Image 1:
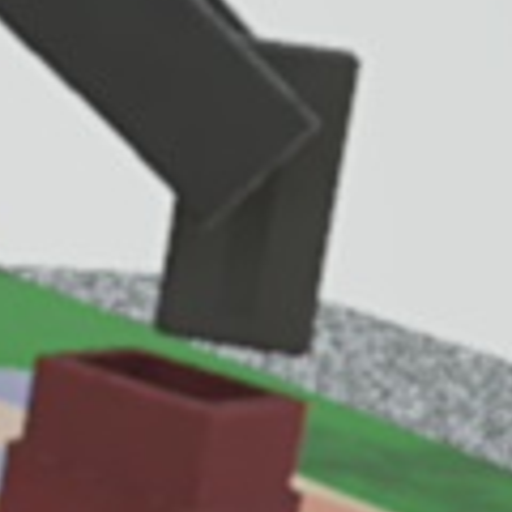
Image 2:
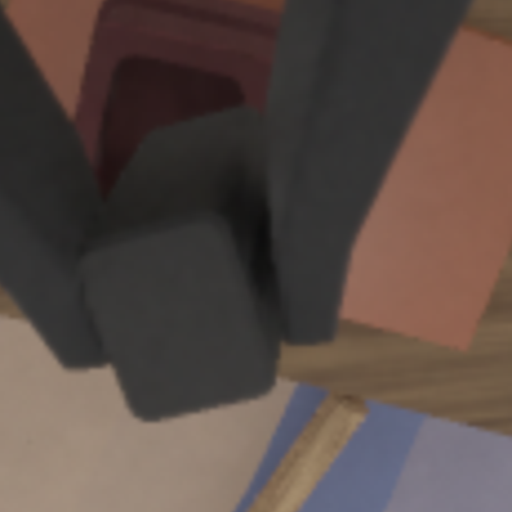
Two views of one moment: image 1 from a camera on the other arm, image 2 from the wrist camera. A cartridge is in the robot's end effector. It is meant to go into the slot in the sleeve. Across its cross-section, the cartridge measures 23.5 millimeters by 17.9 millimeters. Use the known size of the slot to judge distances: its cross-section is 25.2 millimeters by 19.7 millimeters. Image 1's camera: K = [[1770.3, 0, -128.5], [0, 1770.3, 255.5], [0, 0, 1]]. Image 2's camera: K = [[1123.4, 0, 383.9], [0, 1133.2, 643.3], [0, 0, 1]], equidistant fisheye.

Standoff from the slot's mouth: 0.65 cm
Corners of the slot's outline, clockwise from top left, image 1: [65, 357], [139, 351], [278, 395], [207, 404]
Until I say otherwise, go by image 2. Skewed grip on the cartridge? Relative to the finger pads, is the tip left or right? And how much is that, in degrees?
Right, 6°
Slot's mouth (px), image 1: [171, 376]
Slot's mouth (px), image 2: [163, 144]
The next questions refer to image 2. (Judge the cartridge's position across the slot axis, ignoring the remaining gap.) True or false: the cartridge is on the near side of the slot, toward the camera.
False
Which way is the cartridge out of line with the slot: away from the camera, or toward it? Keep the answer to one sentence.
It is out of line away from the camera.
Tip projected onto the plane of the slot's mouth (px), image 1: [222, 376]
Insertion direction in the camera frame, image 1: [-0.16, 0.97, 0.16]
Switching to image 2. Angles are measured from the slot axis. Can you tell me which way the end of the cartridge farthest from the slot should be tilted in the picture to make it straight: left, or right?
Right
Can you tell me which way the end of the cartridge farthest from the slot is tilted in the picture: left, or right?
Left
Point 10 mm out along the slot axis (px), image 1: [183, 311]
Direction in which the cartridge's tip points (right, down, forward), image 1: [-0.12, 0.97, 0.20]
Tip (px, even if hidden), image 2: [221, 190]
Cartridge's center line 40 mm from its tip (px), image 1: [274, 75]
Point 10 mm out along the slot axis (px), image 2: [154, 165]
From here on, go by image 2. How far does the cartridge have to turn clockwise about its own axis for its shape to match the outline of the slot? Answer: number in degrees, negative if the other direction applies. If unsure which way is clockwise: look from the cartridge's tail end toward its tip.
31
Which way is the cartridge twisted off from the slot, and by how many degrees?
Counterclockwise, 31°
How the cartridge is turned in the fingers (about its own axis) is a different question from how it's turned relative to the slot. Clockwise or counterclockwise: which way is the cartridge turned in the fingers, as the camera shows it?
counterclockwise
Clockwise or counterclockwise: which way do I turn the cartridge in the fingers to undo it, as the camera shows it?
clockwise
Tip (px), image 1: [230, 335]
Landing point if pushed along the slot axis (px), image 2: [224, 175]
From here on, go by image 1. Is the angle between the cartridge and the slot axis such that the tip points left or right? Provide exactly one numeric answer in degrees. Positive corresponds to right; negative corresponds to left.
1
